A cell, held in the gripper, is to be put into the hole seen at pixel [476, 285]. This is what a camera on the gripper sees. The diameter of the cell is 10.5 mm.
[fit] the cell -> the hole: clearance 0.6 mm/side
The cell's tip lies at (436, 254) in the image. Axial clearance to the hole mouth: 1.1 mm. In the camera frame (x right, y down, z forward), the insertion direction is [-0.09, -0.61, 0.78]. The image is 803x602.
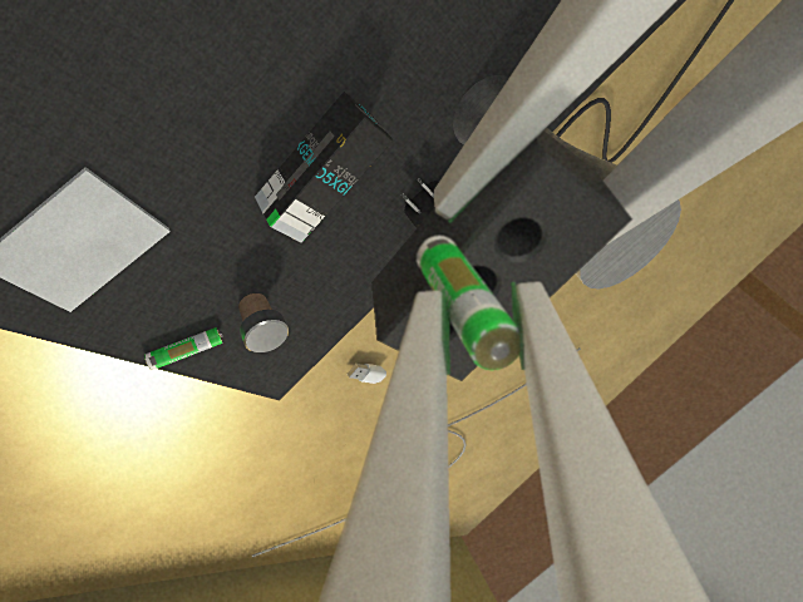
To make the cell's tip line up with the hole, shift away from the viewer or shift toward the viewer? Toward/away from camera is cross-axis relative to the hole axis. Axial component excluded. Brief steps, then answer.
Tip at (436, 254), hole at (476, 285)
Gap along the axis ≈ 1.1 mm
Pushed straight in, it lands at (436, 252)
Its miss has a component of 43.2 px toward the viewer
Scale that way ≈ 3.07 px/mm
Offset = 43.2 / 3.07 = 14.1 mm
Answer: Away
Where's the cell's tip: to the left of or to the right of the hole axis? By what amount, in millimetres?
Left, 7.7 mm
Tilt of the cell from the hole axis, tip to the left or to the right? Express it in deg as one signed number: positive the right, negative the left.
-10
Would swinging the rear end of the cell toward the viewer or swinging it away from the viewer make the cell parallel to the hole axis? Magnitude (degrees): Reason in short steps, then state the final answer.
Tip at (436, 254)
30 mm back along its center line: (474, 312)
If it were straight, that would be at (455, 332)
The difference has a component of 11.7 px toward the viewer
At about 3.52 px/mm, that's 11.7 / 3.52 = 3.3 mm
Its rear end leans asin(3.3 / 30) = 6° that way, so its tip points away from the viewer
Answer: Away, 6°
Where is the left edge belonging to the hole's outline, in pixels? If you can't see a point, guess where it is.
(455, 291)
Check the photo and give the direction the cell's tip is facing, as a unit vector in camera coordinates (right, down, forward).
[-0.22, -0.47, 0.85]
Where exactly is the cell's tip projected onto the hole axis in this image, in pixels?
(477, 288)
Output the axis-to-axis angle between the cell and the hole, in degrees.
12°
